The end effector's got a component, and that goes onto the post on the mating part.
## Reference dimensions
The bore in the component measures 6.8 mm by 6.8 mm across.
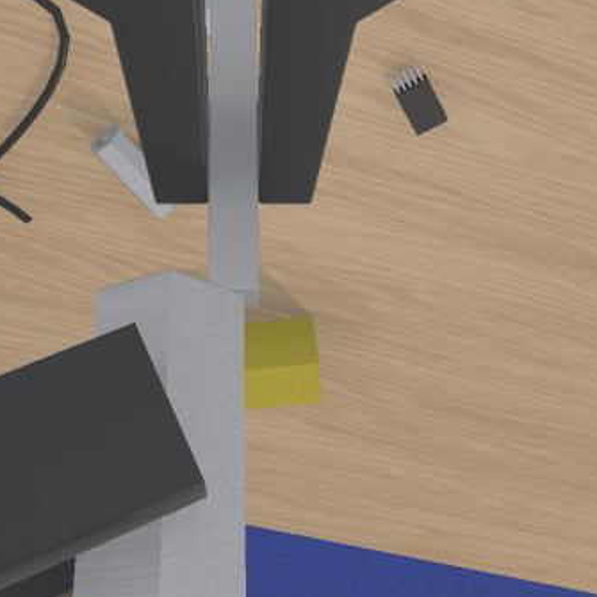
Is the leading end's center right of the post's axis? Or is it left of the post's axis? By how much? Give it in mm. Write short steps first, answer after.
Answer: Leading end at (170, 309), post at (233, 298)
Gap along the axis ≈ 11.5 mm
Pushed straight on, it lands at (172, 203)
Its miss has a component of 60.9 px left
Scale that way ≈ 8.92 px/mm
Offset = 60.9 / 8.92 = 6.8 mm
So: left, 6.8 mm

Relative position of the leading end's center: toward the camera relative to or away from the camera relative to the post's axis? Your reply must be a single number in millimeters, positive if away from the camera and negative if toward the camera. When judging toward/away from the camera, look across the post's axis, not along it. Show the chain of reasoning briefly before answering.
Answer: Leading end at (170, 309), post at (233, 298)
Gap along the axis ≈ 11.5 mm
Pushed straight on, it lands at (172, 203)
Its miss has a component of 93.0 px toward the camera
Scale that way ≈ 3.81 px/mm
Offset = 93.0 / 3.81 = 24.4 mm
So: -24.4

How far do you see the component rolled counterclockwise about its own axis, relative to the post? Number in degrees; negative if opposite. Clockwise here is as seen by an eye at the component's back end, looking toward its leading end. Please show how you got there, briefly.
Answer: Across its leading end, its midline runs from (105, 325) to (239, 293)
Matched to the post, that would run from (93, 309) to (246, 309)
So it's rolled about 26° counterclockwise
So: +26

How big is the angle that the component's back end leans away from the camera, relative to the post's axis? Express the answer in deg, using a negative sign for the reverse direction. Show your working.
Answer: If it were straight, the component would be seen about 68° from end-on
It's seen about 61° from end-on
Its back end leans 68 - 61 = 7° toward the camera, so its leading end points away from the camera
So: -7
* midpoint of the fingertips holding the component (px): (179, 442)
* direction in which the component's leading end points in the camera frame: [0.00, -0.88, 0.47]
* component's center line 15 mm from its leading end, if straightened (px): (166, 463)
